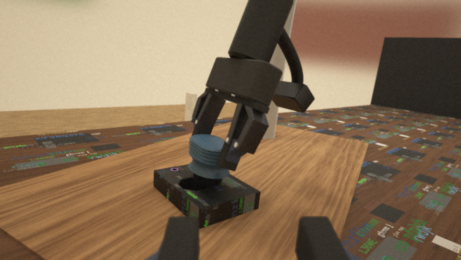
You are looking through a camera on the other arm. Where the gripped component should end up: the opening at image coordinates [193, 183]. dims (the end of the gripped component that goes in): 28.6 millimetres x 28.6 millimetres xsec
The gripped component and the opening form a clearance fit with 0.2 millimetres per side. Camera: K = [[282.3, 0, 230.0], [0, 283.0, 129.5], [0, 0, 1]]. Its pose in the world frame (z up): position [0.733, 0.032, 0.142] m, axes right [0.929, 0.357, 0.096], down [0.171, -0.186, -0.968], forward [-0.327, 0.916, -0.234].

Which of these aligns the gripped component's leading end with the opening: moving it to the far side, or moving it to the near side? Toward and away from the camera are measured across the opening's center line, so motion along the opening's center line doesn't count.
Near side
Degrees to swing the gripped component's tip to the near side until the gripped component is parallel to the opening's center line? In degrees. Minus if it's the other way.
0
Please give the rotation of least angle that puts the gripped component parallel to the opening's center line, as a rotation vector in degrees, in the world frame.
[0, 0, 0]
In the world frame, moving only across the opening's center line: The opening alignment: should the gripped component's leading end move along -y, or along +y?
-y
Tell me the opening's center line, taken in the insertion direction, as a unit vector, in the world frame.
[0.00, 0.00, -1.00]
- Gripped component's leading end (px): [207, 180]
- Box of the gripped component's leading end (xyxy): [194, 175, 221, 186]
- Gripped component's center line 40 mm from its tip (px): [210, 144]
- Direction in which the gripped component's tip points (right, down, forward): [-0.10, 0.97, 0.23]
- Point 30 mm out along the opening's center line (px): [195, 155]
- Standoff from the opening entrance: 0.2 mm
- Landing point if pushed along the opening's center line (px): [207, 180]
